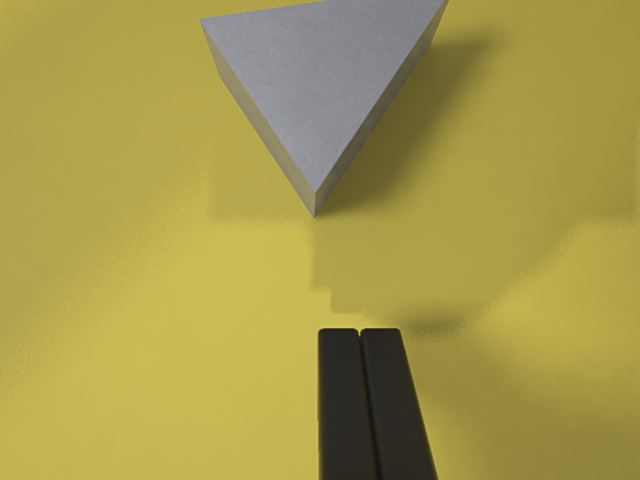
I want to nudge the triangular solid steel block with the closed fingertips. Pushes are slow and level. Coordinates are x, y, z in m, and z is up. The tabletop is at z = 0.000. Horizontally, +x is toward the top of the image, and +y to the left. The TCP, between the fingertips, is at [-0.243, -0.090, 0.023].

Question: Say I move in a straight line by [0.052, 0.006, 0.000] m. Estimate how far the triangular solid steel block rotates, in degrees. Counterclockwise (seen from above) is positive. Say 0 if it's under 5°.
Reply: -11

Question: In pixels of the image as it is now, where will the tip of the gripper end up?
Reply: [328, 124]

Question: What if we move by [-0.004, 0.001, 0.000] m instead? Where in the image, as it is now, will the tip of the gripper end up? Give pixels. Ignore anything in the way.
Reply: [353, 377]
